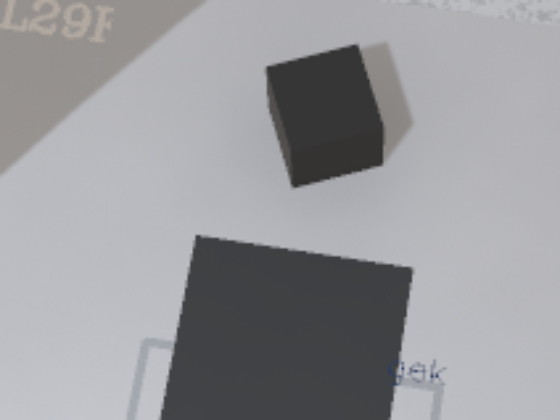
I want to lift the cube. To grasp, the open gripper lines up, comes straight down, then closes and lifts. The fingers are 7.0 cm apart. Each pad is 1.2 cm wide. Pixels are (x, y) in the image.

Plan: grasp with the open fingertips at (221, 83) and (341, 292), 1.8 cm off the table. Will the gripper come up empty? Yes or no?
Yes
